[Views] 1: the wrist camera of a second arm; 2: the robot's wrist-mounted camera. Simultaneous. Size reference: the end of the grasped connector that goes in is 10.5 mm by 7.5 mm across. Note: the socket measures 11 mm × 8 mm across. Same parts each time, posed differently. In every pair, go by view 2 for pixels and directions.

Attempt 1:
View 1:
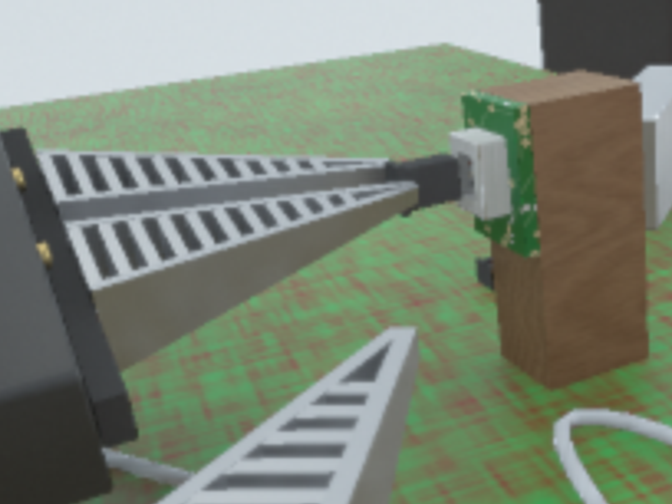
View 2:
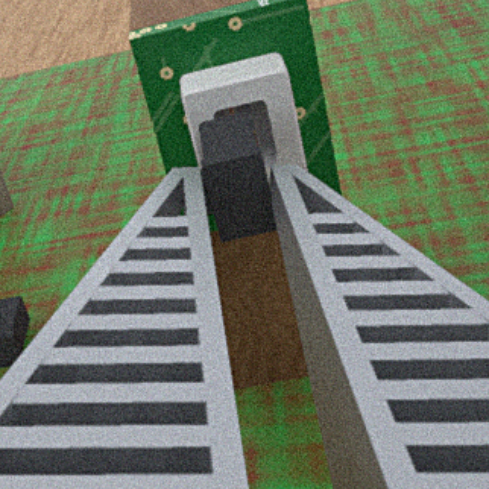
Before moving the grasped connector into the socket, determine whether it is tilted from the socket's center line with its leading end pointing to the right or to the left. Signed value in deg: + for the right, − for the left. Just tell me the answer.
0
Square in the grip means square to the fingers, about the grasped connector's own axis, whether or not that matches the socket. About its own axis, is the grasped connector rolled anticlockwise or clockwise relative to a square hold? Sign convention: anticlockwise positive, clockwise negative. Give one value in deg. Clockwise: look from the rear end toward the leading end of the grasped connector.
13
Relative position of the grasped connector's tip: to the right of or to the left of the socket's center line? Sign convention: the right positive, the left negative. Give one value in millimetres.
-2.6
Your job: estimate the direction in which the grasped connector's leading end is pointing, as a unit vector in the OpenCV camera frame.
[0.04, -0.46, 0.89]

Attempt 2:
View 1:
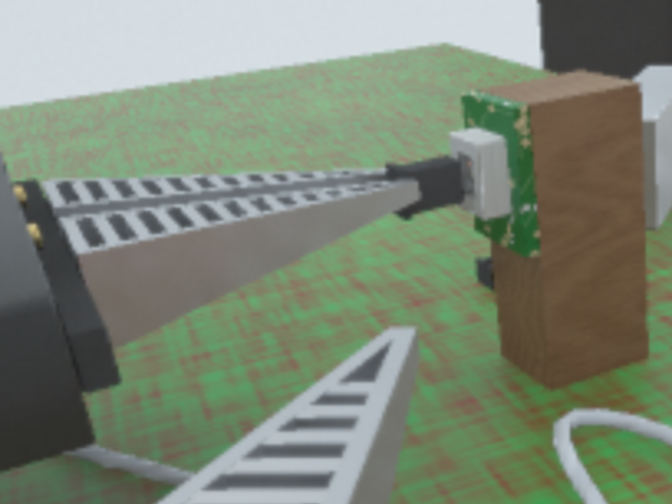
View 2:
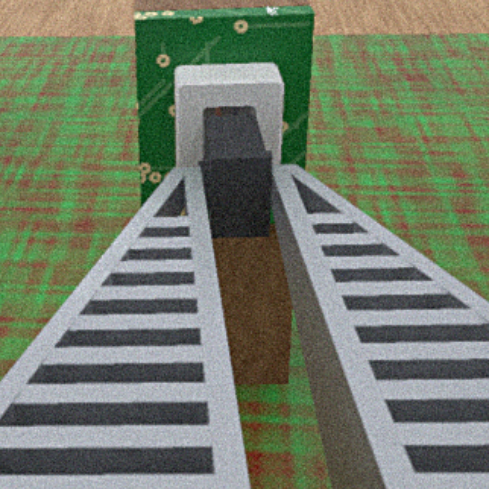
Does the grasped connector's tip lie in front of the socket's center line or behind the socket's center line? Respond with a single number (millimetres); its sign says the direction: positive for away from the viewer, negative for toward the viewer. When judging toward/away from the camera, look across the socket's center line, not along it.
0.0
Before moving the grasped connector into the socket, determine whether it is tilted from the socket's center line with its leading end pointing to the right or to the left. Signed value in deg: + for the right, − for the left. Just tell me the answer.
0
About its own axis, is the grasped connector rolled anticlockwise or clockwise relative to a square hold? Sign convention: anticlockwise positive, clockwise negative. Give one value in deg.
0
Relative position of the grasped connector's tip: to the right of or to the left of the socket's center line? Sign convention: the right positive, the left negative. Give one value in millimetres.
0.0
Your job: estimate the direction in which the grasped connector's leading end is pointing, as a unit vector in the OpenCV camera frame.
[0.04, -0.46, 0.89]
